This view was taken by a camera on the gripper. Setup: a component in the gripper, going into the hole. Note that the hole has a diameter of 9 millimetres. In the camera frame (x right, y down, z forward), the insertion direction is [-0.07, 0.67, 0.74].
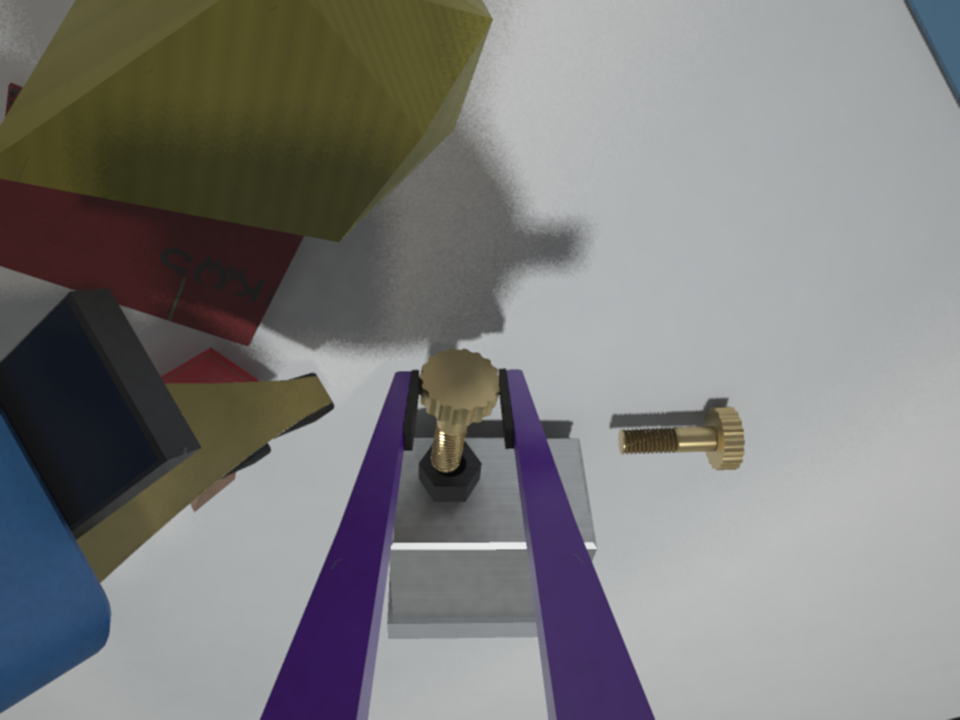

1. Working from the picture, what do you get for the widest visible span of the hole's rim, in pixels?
32
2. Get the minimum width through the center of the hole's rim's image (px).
27
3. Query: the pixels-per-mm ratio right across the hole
3.6
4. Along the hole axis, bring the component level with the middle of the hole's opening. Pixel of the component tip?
(444, 470)
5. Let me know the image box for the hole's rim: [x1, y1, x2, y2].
[434, 449, 466, 477]
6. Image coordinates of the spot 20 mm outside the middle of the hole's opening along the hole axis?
(453, 419)
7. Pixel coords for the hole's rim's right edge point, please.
(466, 464)
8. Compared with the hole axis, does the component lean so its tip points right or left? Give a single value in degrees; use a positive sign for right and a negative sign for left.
-4
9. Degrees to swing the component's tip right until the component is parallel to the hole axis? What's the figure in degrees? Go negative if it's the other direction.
+4
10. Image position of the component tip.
(445, 460)
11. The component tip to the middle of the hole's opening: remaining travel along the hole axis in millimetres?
5.1 mm
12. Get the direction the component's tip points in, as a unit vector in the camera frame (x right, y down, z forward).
[-0.14, 0.67, 0.73]
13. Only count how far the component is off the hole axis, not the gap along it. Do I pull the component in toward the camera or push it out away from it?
Push it out away from the camera, 2.5 mm.
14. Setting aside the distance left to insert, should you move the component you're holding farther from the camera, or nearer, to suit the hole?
Farther
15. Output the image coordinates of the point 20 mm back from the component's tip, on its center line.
(453, 414)
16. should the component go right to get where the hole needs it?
yes
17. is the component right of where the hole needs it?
no
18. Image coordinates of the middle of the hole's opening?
(450, 463)
